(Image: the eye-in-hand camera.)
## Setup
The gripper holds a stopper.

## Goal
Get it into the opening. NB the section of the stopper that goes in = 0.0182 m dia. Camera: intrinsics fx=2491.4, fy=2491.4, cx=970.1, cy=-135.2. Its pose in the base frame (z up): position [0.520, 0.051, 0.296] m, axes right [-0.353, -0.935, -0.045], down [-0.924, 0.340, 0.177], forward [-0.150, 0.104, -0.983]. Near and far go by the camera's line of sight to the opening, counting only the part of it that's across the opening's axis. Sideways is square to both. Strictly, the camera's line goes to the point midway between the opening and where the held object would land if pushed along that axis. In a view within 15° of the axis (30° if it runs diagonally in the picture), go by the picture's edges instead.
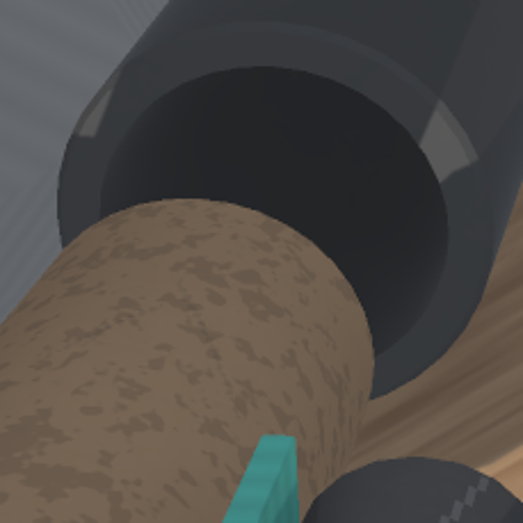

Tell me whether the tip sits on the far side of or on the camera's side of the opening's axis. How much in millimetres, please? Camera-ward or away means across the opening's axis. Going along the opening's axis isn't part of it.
0 mm

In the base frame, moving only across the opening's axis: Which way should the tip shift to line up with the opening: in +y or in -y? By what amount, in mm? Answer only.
0 mm

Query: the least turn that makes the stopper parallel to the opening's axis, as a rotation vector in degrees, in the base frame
[0, 0, 0]

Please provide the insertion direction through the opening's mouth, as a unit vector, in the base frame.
[0.15, 0.01, -0.99]

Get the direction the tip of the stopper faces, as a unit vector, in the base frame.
[0.15, 0.01, -0.99]
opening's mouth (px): (274, 226)
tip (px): (202, 353)
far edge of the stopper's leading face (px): (131, 483)
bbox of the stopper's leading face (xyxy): [29, 199, 372, 502]
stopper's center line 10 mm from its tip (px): (140, 466)
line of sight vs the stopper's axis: 33 deg

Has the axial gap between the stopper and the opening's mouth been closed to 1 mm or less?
no
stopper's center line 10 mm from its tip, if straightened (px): (140, 466)
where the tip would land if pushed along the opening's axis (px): (272, 224)
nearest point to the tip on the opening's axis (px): (204, 356)
